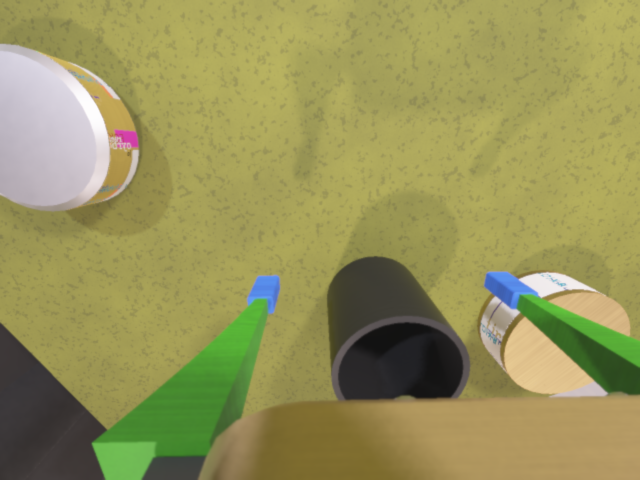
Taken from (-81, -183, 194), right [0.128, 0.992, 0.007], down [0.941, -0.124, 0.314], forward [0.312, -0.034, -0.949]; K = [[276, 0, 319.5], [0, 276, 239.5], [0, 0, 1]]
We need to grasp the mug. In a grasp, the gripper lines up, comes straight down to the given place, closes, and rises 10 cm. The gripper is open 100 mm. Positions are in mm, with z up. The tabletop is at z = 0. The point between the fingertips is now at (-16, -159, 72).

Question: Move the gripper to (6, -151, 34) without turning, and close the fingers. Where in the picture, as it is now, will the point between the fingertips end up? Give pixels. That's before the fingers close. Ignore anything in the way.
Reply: (384, 283)

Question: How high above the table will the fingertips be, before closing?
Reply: 34 mm

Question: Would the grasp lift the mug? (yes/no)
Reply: no
